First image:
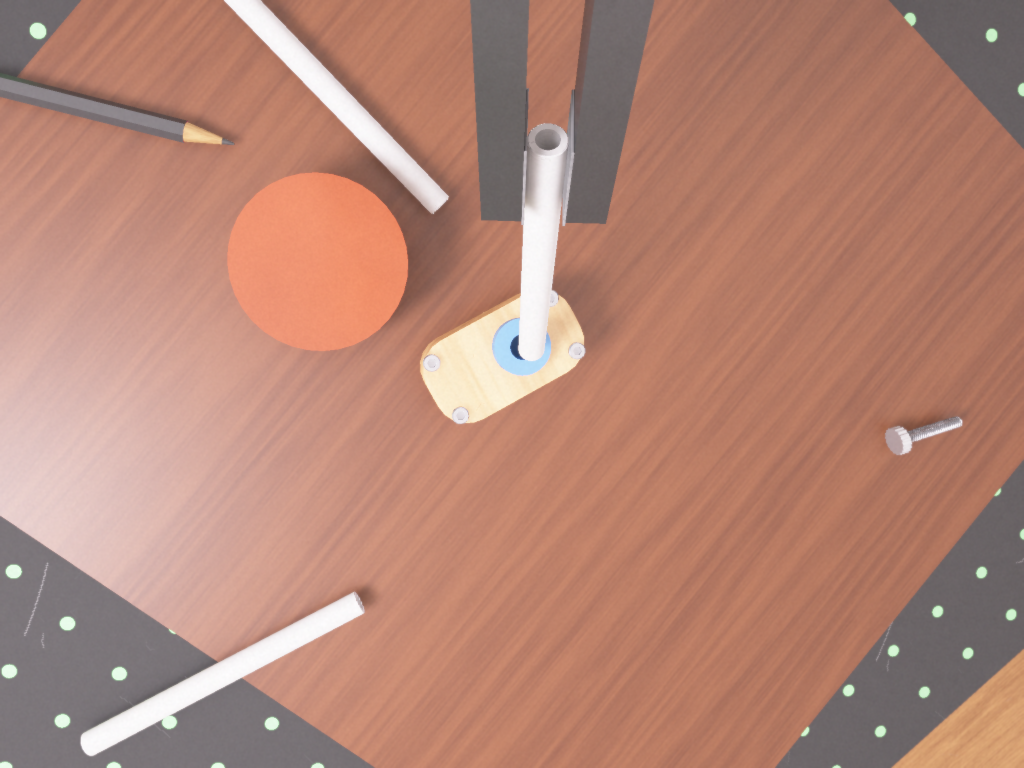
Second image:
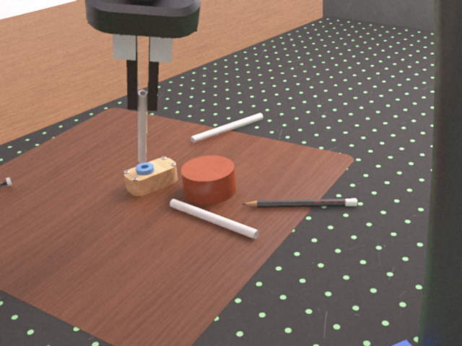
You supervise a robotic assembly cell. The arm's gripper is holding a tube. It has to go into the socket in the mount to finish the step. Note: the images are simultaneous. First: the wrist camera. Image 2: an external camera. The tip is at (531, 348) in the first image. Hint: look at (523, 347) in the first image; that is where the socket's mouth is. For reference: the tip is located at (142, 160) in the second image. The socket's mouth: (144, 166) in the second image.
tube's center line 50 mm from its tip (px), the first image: (536, 279)
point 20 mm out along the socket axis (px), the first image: (533, 350)
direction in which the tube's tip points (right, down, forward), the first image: [-0.01, 0.35, 0.94]
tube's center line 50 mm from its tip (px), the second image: (142, 132)
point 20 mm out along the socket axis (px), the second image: (141, 151)
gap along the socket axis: 8.9 mm
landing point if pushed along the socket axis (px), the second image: (143, 166)
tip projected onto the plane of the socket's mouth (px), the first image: (526, 347)

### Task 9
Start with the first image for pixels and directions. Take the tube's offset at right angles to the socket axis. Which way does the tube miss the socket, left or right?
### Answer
right

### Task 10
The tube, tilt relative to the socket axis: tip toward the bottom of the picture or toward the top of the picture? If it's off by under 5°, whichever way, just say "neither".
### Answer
down

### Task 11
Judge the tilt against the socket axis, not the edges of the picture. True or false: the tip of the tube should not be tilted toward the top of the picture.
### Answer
False

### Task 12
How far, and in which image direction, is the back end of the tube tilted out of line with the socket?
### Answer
8° to the left

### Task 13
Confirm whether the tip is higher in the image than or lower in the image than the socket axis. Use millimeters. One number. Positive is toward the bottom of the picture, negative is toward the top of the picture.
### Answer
0.2

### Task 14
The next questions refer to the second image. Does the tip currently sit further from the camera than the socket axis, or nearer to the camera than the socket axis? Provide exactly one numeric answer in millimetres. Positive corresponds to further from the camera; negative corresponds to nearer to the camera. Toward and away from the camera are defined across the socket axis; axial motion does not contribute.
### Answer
0.3
